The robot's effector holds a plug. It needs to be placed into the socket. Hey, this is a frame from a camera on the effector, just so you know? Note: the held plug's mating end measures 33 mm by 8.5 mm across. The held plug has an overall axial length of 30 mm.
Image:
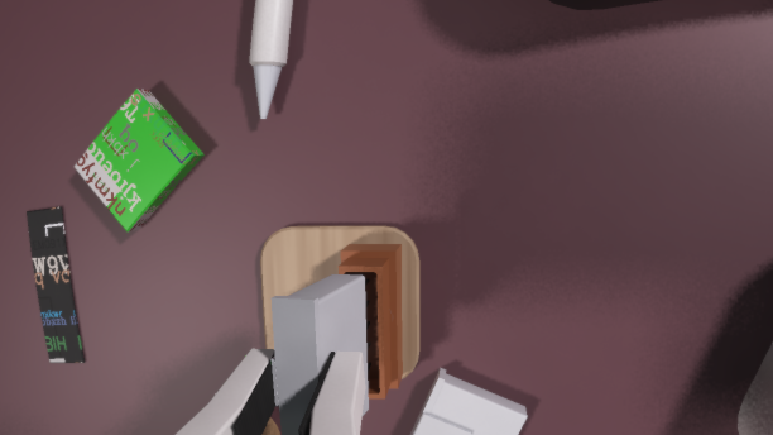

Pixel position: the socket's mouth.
(361, 334)
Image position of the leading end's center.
(350, 343)
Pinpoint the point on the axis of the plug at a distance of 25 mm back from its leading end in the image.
(307, 378)
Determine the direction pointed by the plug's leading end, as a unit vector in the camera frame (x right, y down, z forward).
[0.15, -0.26, 0.95]
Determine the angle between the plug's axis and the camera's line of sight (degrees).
26°
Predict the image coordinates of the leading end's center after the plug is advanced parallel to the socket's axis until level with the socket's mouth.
(362, 324)
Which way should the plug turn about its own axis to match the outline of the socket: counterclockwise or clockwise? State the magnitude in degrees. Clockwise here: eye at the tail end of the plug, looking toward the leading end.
0°
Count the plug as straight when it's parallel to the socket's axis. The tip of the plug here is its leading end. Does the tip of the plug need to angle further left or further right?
Further left
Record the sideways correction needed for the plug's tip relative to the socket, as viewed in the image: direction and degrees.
Left, 10°
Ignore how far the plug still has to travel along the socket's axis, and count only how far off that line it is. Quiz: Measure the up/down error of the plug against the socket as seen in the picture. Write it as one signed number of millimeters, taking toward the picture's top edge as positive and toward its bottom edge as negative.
+3 mm
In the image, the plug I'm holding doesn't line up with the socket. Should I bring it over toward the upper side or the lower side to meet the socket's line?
lower
